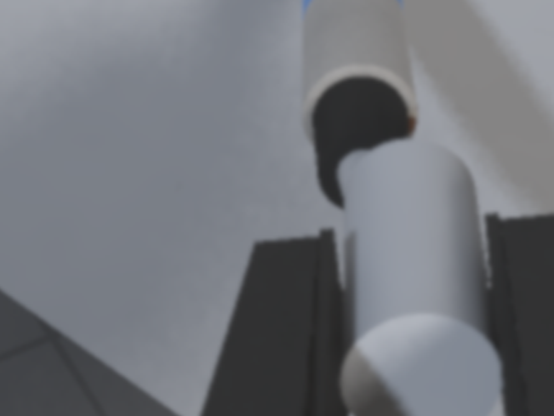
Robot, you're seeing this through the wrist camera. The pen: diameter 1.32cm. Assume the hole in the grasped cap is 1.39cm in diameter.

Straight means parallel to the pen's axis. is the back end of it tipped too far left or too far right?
left

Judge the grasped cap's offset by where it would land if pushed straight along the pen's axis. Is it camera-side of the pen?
Yes.

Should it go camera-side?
No.

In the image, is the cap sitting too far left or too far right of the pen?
Right
